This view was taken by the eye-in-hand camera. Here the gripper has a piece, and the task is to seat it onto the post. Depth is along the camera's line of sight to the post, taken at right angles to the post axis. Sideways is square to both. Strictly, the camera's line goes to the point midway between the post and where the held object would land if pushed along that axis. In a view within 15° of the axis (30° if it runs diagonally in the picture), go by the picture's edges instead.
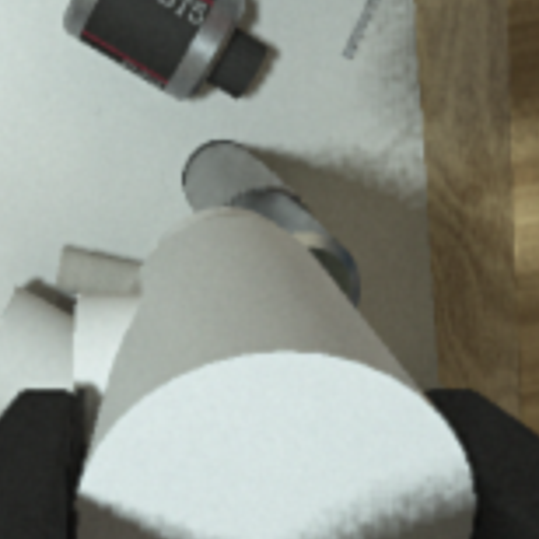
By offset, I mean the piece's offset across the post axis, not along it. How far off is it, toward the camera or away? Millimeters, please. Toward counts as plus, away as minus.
+9.4 mm
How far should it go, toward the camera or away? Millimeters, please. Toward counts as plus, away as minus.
-9.4 mm
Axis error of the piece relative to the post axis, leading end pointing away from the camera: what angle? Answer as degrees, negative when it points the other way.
-5.3
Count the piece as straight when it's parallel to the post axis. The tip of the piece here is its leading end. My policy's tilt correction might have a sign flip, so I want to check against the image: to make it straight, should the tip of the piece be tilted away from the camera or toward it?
The tip should be tilted away from the camera.
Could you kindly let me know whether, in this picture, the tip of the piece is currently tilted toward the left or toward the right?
The tip is tilted toward the right.
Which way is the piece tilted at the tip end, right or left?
Right
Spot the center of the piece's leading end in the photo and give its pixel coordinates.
(221, 285)
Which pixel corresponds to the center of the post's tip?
(303, 294)
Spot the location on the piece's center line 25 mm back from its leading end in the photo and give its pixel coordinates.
(234, 346)
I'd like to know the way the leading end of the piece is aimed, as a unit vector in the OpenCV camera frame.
[0.02, -0.47, 0.88]
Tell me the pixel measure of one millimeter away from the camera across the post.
5.4
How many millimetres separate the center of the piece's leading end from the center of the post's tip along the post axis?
1.8 mm
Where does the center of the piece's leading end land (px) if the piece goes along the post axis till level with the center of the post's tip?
(220, 282)
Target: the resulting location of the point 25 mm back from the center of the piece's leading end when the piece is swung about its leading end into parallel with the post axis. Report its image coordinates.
(239, 327)
